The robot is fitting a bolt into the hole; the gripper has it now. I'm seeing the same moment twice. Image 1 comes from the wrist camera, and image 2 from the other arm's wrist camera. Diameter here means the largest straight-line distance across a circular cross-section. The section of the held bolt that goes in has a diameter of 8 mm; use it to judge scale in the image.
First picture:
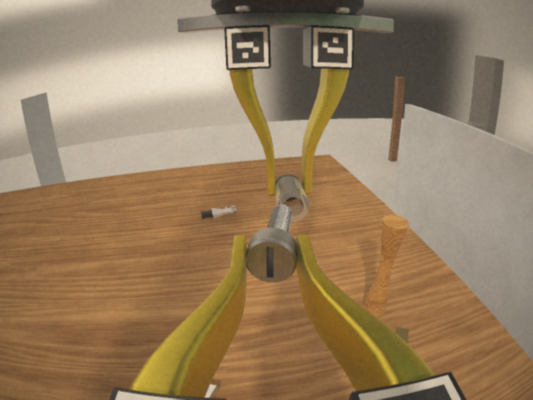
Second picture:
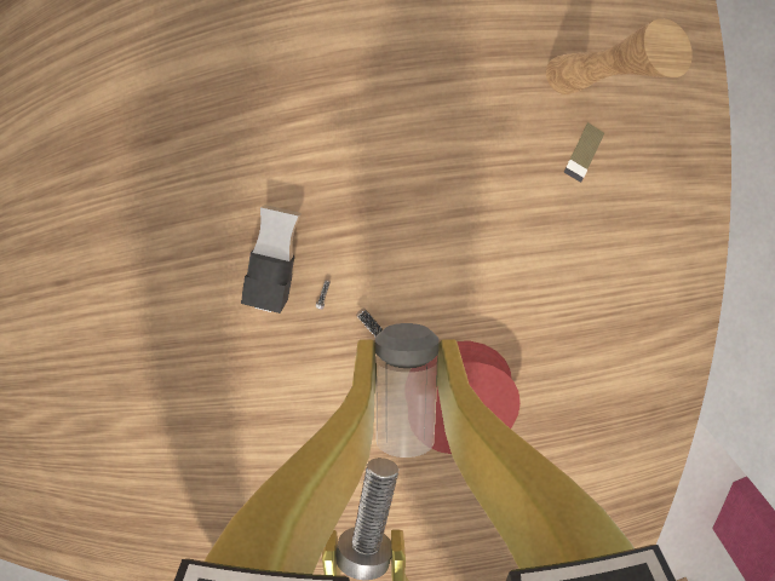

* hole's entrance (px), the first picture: [293, 207]
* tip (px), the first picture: [282, 213]
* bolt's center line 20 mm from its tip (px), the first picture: [276, 237]
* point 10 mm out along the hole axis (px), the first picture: [296, 217]
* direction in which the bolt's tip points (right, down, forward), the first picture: [0.14, -0.36, 0.92]
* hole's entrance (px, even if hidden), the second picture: [405, 440]
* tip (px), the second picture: [383, 466]
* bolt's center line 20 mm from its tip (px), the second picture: [370, 524]
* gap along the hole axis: 7 mm
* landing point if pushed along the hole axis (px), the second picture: [382, 442]
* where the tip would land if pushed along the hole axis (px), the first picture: [281, 206]
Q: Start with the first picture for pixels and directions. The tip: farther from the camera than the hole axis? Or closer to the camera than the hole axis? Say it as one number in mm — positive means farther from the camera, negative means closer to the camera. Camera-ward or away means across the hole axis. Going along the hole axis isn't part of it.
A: -2
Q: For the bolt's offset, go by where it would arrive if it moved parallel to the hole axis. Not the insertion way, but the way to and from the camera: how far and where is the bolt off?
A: 2 mm too close to the camera
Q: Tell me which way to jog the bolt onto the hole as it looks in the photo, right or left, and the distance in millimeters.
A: Right, 5 millimeters
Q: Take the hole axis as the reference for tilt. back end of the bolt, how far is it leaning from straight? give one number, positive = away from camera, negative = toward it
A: -3°
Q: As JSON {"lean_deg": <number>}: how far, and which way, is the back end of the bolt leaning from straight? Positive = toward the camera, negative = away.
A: {"lean_deg": 3}
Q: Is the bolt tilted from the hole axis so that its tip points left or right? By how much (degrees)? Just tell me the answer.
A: 9 deg right
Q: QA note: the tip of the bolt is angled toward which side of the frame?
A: Right
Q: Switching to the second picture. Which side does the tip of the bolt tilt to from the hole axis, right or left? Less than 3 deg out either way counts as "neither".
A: right
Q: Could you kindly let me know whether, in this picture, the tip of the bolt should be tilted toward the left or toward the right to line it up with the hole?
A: The tip should be tilted toward the left.
